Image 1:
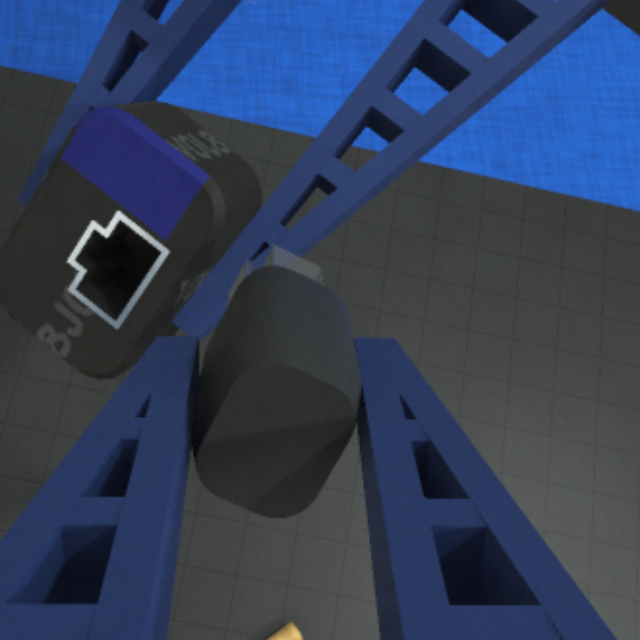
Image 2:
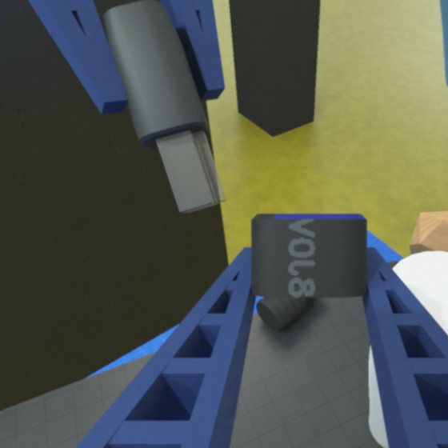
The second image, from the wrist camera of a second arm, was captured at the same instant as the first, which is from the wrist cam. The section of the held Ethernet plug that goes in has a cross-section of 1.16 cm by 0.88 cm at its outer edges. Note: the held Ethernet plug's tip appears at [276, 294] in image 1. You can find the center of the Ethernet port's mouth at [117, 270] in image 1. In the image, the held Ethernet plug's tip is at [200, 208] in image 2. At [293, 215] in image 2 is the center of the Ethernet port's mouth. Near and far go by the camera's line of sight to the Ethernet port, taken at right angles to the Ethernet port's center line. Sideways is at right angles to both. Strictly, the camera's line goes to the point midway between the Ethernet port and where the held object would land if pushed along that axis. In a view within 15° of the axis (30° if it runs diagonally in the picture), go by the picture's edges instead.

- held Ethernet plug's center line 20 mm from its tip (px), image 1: [276, 357]
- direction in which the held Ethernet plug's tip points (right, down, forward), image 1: [-0.02, -0.33, 0.94]
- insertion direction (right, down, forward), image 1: [0.26, -0.23, 0.94]
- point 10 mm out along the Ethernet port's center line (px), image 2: [293, 173]
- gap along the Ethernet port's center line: 1 mm
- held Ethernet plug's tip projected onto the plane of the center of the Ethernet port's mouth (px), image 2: [200, 214]
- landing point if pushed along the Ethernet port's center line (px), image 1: [279, 292]
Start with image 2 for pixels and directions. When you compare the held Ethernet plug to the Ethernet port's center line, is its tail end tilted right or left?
left
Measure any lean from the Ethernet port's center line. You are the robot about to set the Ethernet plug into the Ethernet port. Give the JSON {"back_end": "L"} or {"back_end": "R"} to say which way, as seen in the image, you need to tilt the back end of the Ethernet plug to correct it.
{"back_end": "R"}
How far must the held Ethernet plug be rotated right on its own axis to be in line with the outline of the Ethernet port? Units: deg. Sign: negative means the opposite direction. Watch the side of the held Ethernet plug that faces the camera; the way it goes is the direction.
-8
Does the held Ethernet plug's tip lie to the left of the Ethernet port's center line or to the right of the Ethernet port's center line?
left
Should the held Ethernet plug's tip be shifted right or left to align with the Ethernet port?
right
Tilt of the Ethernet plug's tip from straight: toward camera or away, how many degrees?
Away, 2°
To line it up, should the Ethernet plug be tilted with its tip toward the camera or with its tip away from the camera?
Tilt it 2° with its tip toward the camera.
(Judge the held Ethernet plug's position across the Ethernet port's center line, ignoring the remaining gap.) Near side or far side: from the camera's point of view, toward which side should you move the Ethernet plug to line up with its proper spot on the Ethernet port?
Far side
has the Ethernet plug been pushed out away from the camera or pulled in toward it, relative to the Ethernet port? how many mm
pulled in toward the camera, 9 mm
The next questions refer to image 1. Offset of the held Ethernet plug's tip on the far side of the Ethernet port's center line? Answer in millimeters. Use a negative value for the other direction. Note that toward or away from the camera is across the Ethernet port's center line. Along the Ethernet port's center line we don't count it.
-18
